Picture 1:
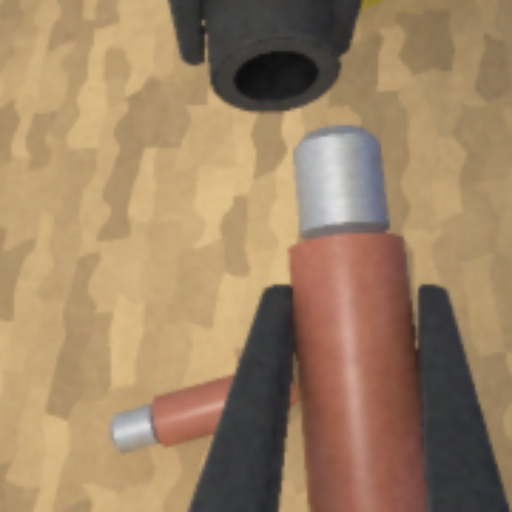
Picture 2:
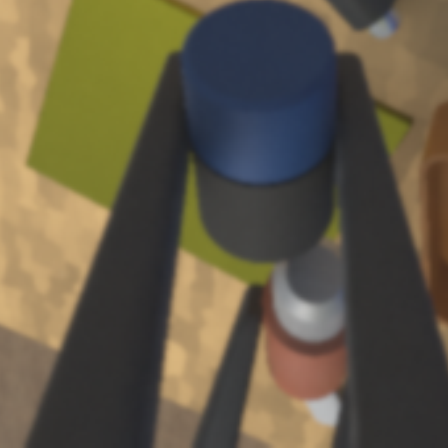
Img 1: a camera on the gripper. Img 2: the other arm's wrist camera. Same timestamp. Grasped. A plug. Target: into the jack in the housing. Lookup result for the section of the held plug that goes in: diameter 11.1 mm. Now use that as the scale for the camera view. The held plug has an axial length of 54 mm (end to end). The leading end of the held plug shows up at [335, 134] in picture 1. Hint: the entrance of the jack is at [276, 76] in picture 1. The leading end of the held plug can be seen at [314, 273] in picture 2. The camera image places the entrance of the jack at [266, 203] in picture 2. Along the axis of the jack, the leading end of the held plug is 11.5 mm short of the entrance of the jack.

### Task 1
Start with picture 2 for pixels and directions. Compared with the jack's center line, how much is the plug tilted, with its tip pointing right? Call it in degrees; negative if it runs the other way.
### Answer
1

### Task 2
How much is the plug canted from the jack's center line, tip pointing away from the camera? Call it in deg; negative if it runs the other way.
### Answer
-17

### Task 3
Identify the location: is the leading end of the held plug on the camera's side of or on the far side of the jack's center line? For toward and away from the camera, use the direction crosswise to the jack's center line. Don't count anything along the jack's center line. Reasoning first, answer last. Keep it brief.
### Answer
Picture 2: tip at [314, 273], jack at [266, 203]
Picture 1: tip at [335, 134], jack at [276, 76]
Let g be the gap along the axis, d the offset away from picture 2's camera, and s the offset to the right in picture 2
s ≈ 5.9 mm
In picture 2 it looks 9.1 mm out along the axis: 0.59 g - 0.81 d + 0.03 s = 9.1
In picture 1 it looks 8.3 mm out along the axis: 0.81 g + 0.58 d + 0.09 s = 8.3
Solving: g = 11.5 mm, d = -2.6 mm
Final answer: camera's side
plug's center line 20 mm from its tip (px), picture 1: [351, 295]
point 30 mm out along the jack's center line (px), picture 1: [306, 282]
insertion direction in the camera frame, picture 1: [-0.14, -0.79, 0.60]
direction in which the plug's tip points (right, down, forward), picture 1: [-0.09, -0.93, 0.35]
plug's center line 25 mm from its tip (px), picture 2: [310, 321]
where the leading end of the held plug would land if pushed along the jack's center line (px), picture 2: [314, 220]
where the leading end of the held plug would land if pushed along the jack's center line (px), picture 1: [322, 62]
